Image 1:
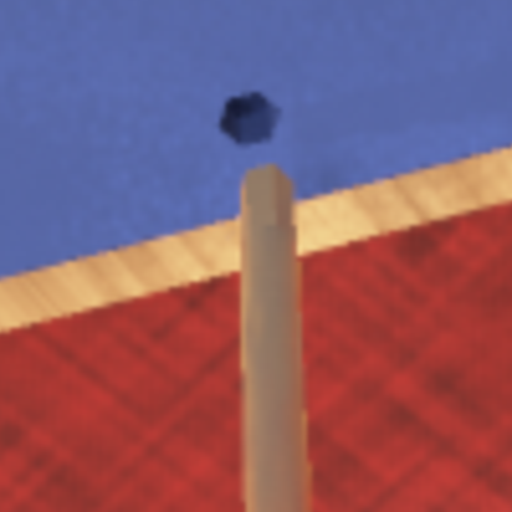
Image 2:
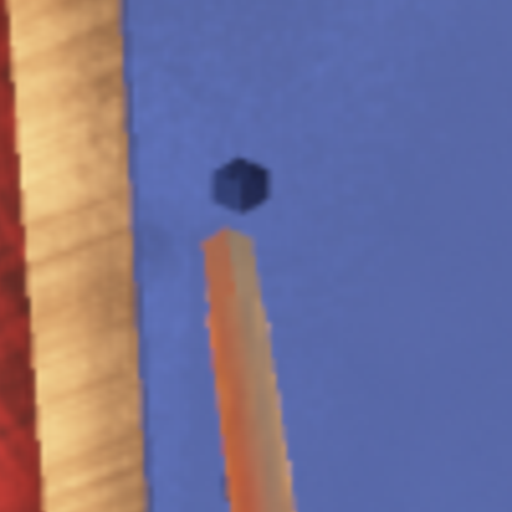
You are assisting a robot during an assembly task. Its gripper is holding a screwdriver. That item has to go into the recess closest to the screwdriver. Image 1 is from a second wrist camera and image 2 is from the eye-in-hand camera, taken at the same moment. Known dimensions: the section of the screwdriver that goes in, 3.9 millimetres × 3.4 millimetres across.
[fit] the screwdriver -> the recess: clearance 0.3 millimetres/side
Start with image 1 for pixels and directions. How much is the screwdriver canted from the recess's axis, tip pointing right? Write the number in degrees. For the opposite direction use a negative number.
+2.4
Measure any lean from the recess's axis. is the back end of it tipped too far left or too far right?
left
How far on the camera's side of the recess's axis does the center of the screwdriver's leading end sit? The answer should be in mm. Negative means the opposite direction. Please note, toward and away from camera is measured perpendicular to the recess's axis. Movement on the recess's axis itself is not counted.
-0.9
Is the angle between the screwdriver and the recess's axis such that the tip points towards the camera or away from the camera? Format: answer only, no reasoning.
away
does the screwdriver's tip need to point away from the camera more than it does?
no
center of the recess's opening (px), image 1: (249, 119)
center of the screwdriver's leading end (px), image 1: (266, 186)
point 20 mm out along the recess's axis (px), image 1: (267, 257)
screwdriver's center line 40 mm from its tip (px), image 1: (276, 478)
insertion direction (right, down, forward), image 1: [-0.01, -0.55, 0.84]
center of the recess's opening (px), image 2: (240, 185)
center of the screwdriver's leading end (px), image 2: (228, 251)
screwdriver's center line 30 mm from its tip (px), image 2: (257, 472)
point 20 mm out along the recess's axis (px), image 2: (243, 329)
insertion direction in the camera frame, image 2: [0.02, -0.58, 0.82]
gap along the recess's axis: 8.6 mm
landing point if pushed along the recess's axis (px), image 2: (227, 191)
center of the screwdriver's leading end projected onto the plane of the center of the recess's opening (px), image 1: (258, 129)
